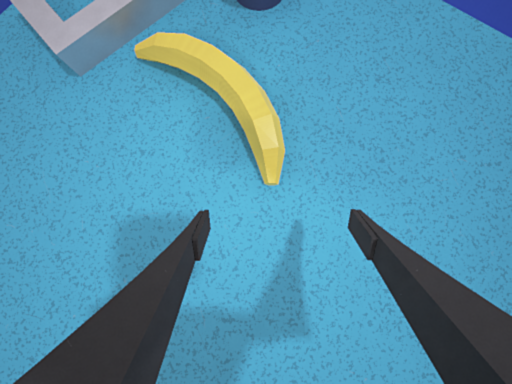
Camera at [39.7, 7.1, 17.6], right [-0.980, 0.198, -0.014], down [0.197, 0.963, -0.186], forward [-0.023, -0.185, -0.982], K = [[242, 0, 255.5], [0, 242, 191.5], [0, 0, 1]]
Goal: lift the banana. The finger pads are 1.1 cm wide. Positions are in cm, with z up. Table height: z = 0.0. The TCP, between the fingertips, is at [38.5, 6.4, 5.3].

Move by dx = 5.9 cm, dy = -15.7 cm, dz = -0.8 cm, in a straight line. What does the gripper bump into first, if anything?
Nothing

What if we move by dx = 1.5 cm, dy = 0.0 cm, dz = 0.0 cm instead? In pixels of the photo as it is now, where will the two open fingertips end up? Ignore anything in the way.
[181, 224] and [320, 224]

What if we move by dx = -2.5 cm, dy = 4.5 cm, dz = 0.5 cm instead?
[278, 304] and [432, 304]
